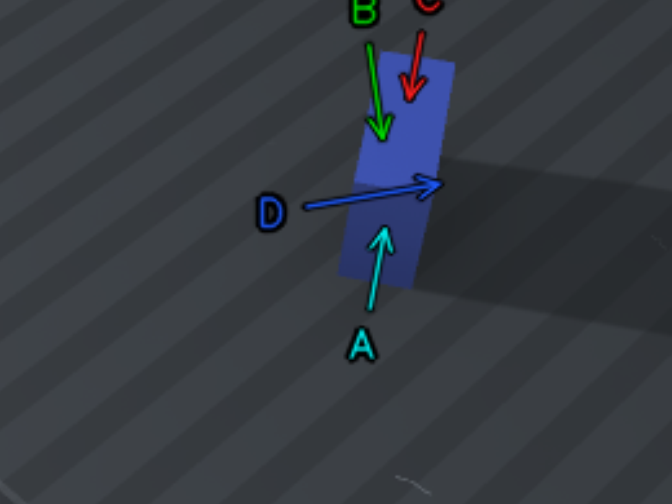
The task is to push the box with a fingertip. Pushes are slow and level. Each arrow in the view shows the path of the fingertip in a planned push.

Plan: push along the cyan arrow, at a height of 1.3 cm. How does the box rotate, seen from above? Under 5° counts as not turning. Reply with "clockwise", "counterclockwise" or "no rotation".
no rotation

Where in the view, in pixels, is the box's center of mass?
(396, 169)

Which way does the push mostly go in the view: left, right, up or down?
up
